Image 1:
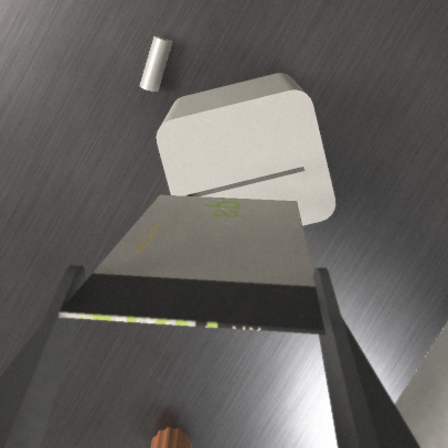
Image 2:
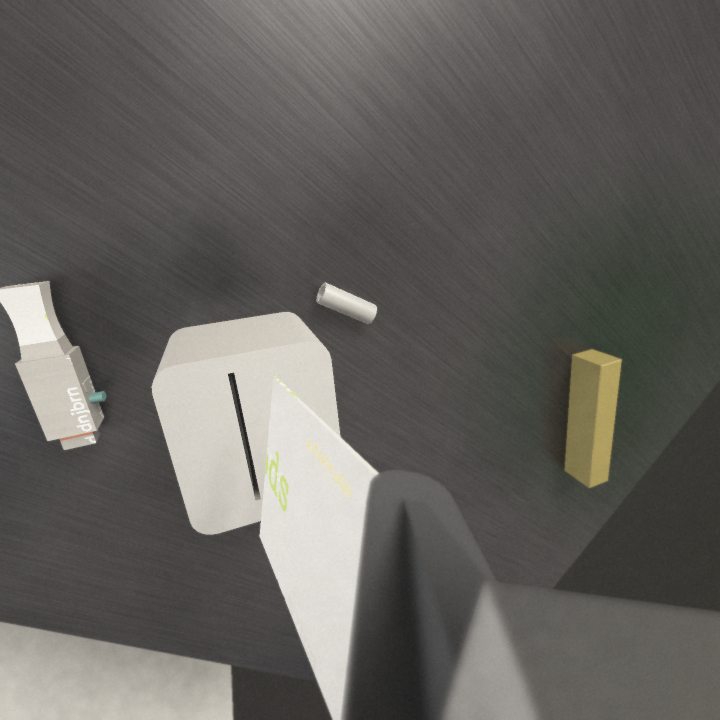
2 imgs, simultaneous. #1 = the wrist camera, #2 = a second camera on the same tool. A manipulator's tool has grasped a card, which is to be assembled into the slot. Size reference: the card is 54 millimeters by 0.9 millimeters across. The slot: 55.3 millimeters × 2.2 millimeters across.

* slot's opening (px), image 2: (245, 440)

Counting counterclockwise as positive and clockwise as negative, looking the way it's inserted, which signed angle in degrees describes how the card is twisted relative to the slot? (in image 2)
-15°

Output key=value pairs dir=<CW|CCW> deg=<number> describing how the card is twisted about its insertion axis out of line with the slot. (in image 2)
dir=CW deg=15

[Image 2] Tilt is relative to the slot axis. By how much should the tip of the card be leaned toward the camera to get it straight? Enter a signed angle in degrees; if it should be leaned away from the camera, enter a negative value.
3°

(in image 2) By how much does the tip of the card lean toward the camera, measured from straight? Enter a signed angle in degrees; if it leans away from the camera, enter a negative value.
-3°
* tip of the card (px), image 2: (267, 459)
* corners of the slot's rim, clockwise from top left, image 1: (186, 195), (303, 166), (304, 170), (187, 199)

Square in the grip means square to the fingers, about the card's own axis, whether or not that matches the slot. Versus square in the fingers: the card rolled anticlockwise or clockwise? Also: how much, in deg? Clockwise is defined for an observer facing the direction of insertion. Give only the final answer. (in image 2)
0°
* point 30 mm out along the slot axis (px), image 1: (248, 213)
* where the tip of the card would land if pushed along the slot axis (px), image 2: (259, 421)
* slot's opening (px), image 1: (245, 183)
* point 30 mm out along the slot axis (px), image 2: (252, 487)
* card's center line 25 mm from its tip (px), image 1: (220, 220)

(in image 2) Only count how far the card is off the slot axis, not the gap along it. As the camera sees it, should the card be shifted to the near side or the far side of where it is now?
the far side

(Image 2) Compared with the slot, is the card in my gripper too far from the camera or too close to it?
It's too close to the camera.
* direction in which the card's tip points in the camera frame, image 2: [-0.45, -0.23, 0.86]
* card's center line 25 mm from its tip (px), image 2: (292, 500)

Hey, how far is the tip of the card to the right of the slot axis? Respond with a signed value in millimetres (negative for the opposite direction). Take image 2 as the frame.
6.1

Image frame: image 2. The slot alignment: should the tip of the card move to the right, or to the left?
left

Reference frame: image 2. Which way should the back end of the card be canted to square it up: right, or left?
It should be canted left.
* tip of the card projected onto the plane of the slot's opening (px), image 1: (227, 173)
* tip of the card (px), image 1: (227, 198)
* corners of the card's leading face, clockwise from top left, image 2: (272, 380), (275, 380), (262, 531), (259, 532)
